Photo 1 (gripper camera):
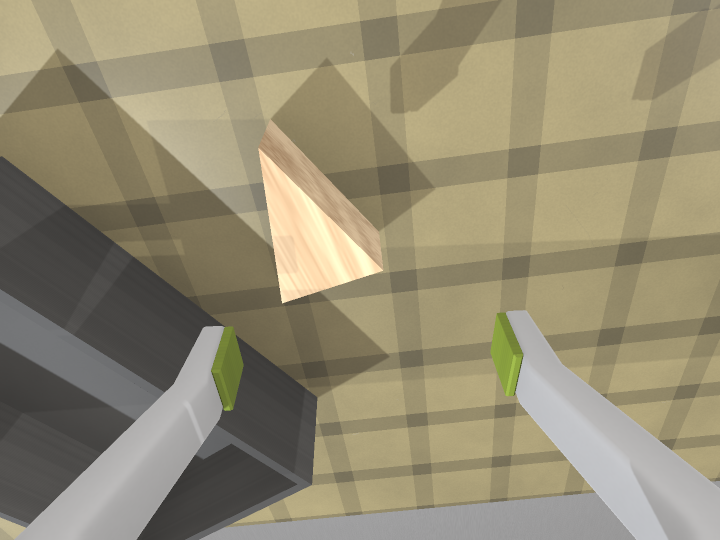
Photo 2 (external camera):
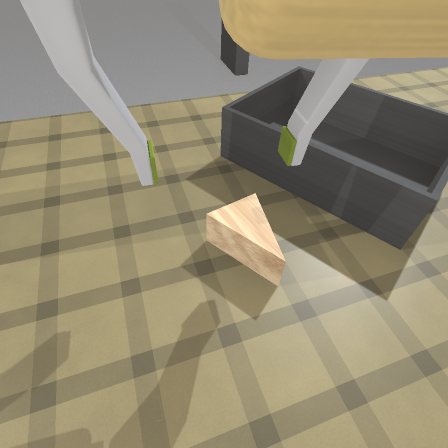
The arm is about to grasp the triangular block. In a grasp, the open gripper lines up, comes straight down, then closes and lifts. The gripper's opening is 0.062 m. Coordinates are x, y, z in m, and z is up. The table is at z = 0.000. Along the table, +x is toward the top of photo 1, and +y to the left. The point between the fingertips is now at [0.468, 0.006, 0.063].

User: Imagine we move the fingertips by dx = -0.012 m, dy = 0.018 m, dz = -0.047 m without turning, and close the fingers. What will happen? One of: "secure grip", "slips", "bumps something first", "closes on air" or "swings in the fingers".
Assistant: secure grip
